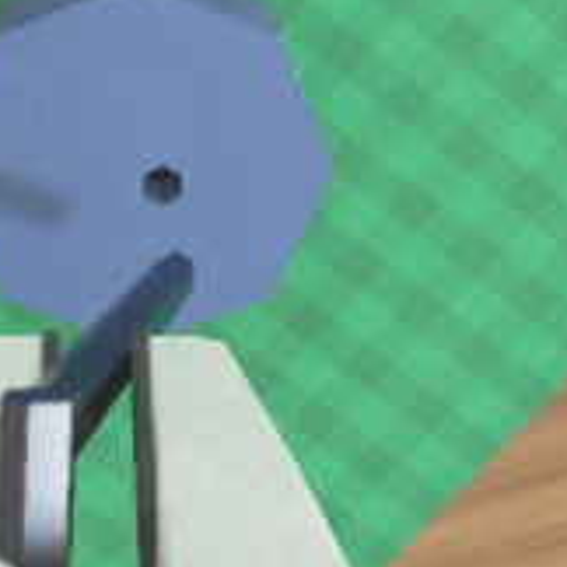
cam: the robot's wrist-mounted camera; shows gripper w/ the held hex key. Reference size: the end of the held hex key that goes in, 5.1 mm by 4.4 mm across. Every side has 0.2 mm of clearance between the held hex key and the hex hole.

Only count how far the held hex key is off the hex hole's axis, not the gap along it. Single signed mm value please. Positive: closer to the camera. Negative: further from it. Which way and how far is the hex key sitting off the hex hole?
-3.0
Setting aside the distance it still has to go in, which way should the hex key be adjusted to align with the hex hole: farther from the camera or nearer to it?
Nearer
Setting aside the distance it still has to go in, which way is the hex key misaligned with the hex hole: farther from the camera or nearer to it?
Farther
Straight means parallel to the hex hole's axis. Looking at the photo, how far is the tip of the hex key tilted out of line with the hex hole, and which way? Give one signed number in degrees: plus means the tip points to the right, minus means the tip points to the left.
7.3°
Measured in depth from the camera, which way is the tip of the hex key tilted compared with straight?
Away from the camera
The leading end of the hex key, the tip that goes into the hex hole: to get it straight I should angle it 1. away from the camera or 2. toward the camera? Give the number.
2
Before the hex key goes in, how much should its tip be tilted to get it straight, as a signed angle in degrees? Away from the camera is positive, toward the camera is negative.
-23.7°
